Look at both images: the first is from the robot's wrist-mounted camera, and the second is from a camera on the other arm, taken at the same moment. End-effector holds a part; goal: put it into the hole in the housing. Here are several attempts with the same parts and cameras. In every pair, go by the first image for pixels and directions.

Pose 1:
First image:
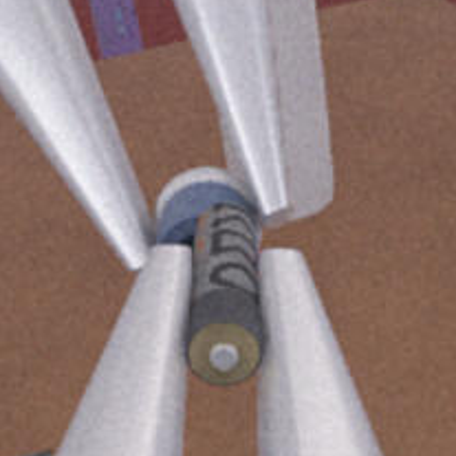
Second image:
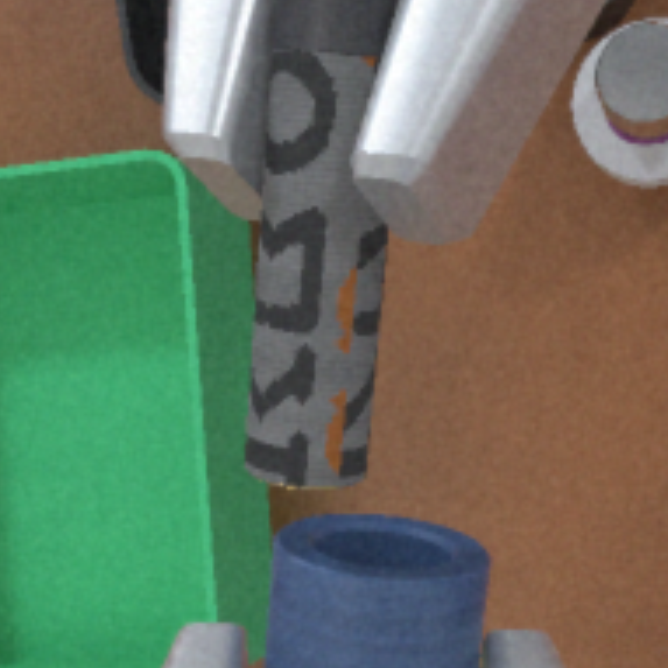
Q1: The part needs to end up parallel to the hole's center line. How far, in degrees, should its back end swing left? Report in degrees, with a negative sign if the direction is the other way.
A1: 0
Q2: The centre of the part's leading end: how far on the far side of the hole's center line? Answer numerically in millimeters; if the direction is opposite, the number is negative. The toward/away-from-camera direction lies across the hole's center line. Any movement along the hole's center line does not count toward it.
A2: -11

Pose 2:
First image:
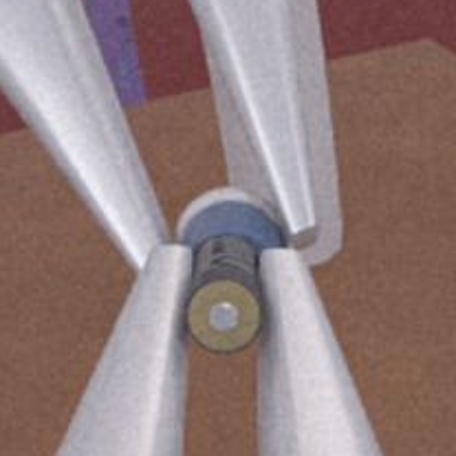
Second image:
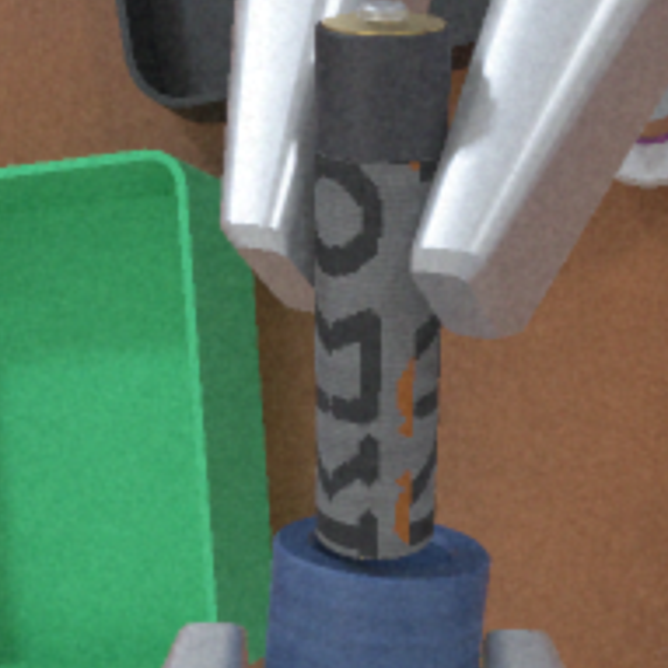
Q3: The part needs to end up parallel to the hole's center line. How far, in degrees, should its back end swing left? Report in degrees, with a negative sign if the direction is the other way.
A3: 0
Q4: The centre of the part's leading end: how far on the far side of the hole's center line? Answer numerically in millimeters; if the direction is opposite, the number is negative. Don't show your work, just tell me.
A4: -5

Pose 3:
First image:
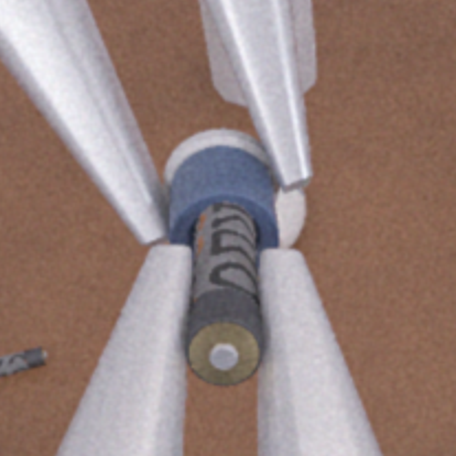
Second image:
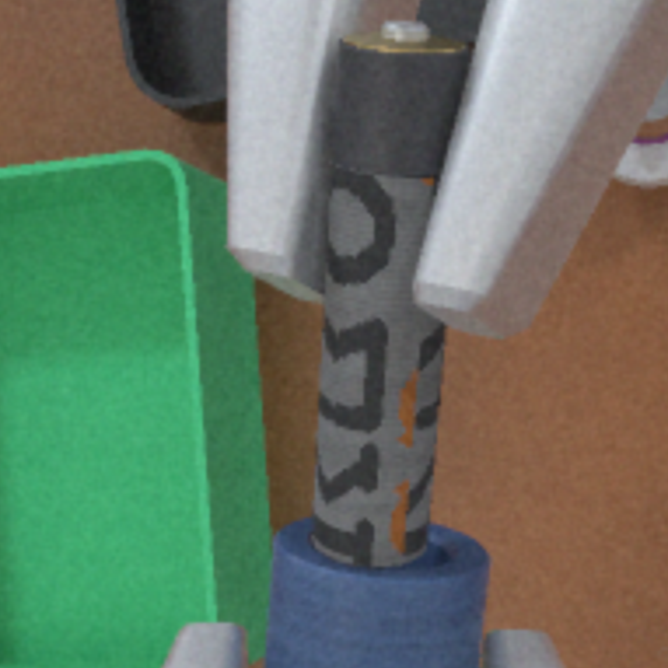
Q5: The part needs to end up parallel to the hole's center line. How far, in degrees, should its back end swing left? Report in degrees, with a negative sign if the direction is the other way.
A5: -2
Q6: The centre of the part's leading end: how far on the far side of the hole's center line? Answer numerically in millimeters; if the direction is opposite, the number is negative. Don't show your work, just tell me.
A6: -3

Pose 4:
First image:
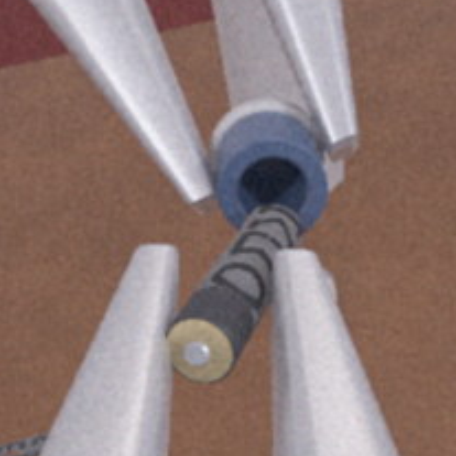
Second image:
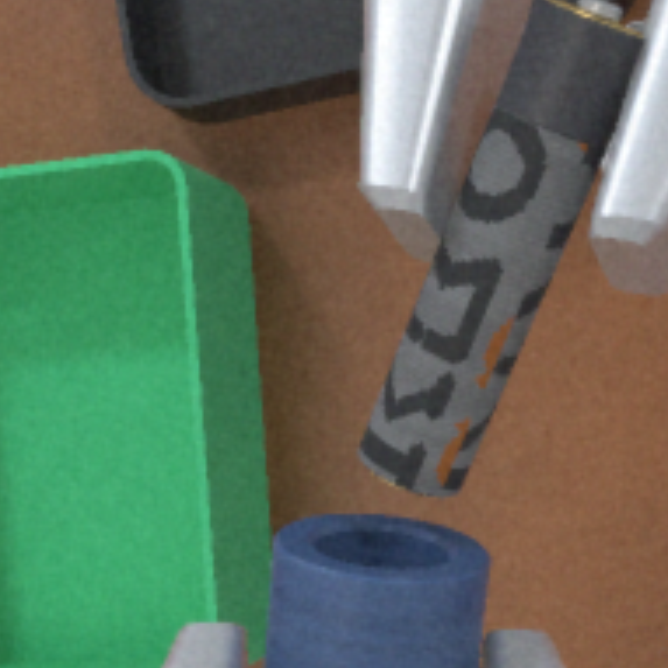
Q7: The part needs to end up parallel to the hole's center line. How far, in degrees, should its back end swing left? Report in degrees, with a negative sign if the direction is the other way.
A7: -17
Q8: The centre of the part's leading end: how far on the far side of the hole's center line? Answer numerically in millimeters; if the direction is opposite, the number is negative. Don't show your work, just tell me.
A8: +5
